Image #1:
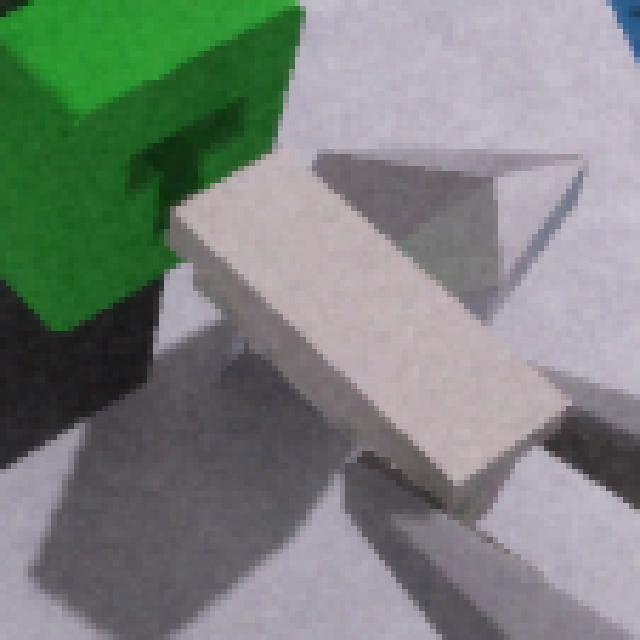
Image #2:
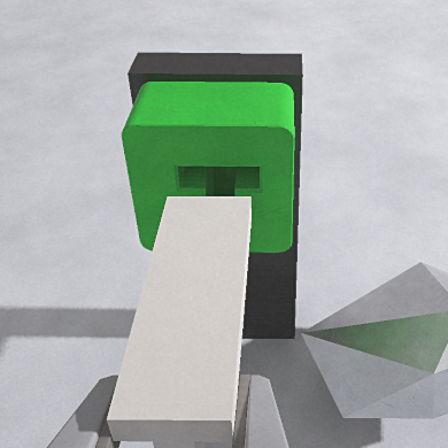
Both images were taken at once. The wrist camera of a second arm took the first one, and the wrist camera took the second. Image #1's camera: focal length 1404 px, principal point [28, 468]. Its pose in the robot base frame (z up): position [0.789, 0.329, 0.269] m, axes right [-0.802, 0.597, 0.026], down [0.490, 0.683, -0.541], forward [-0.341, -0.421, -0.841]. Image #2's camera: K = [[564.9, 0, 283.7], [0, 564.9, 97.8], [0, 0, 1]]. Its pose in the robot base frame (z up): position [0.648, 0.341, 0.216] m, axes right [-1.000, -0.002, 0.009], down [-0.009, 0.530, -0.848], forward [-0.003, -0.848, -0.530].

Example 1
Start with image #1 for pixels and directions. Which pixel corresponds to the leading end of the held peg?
[218, 228]

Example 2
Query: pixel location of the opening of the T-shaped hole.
[182, 181]

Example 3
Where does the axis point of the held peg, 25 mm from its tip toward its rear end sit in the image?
[323, 328]

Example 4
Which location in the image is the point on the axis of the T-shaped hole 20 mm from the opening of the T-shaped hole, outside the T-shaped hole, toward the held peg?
[263, 257]

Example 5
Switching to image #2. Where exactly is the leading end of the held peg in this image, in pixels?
[211, 226]

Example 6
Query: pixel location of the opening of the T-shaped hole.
[220, 199]

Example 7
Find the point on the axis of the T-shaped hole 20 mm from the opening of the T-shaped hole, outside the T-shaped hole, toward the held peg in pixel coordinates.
[212, 249]

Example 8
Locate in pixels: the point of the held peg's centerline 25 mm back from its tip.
[200, 300]

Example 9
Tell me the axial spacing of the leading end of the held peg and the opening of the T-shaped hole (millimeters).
10.7

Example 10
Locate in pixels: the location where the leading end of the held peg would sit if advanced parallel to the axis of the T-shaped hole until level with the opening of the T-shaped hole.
[215, 200]

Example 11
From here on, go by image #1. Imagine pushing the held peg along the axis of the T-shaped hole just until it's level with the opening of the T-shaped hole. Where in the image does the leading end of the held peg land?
[175, 187]

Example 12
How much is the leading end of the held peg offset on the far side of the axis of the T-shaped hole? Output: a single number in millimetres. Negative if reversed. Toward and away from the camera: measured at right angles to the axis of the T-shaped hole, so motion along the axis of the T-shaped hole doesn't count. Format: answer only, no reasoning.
-0.3

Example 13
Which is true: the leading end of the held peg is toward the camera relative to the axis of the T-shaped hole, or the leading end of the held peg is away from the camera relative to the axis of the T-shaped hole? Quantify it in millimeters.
0.3 mm toward

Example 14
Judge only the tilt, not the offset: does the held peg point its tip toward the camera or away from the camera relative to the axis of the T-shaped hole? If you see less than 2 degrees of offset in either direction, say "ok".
ok

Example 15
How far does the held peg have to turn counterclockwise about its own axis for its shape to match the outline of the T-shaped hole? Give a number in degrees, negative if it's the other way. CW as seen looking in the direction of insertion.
-1

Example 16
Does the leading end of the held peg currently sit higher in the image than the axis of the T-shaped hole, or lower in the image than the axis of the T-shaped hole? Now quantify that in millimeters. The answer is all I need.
1.5 mm lower

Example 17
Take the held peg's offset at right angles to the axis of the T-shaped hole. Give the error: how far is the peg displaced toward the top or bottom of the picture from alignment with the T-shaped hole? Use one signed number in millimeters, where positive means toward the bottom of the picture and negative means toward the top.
+1.5 mm
